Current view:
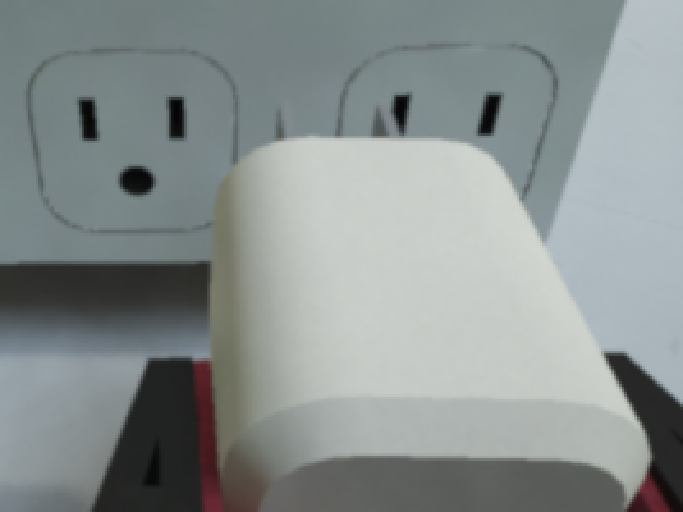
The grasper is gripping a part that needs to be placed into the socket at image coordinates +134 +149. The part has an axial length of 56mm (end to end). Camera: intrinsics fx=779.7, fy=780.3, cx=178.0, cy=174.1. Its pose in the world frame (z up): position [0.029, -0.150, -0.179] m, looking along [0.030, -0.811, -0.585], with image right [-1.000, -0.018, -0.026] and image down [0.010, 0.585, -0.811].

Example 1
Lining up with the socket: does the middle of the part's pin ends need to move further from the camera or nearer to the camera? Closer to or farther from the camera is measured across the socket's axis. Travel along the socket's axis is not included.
further

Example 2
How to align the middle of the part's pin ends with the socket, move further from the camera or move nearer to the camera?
further

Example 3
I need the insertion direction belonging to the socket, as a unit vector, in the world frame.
[0.00, -1.00, 0.00]

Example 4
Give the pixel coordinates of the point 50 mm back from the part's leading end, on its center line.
[404, 491]

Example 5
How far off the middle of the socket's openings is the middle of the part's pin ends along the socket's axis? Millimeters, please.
7.2 mm

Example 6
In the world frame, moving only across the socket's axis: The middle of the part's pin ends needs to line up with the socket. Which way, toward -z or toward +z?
-z

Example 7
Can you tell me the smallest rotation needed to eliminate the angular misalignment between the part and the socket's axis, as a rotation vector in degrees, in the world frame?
[1, 0, 0]

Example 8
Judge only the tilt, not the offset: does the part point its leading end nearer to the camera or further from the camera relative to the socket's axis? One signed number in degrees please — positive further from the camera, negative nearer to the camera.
-1

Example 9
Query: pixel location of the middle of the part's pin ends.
[325, 153]

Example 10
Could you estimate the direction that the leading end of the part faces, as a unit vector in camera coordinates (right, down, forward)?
[0.02, -0.59, 0.80]

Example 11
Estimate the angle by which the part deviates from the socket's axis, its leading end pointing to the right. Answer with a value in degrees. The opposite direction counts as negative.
0

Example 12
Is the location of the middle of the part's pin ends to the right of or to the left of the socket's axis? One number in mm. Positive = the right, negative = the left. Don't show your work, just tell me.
26.9

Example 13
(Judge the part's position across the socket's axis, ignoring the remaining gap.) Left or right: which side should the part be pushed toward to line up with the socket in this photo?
left

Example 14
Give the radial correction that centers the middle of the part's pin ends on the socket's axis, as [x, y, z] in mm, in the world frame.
[26.8, 0.0, -3.8]

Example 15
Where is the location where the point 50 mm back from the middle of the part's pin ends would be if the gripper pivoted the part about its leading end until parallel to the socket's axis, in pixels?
[406, 487]

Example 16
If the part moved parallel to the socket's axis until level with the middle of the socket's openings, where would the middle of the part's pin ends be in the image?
[319, 125]
